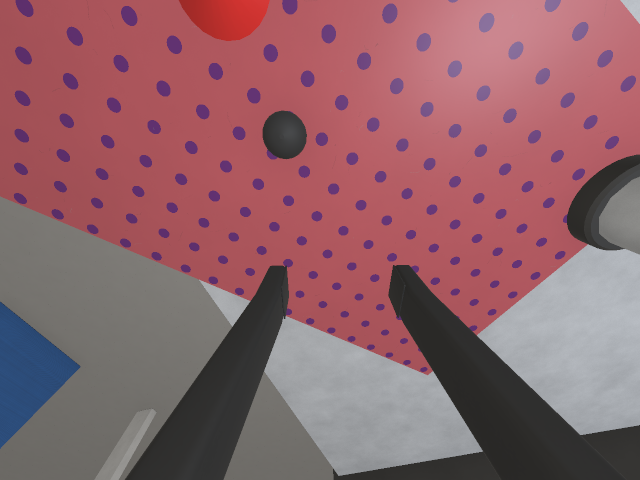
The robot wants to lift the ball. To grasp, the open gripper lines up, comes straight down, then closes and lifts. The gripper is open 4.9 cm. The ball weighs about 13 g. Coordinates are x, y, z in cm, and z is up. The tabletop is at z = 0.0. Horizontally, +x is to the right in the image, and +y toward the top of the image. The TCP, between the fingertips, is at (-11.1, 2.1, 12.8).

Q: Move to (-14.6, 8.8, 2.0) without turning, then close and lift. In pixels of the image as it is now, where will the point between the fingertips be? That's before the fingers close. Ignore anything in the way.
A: (285, 125)

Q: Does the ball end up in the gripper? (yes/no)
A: yes

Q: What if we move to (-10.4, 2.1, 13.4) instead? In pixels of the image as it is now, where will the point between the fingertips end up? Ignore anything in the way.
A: (355, 289)

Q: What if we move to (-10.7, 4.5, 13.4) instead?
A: (351, 242)
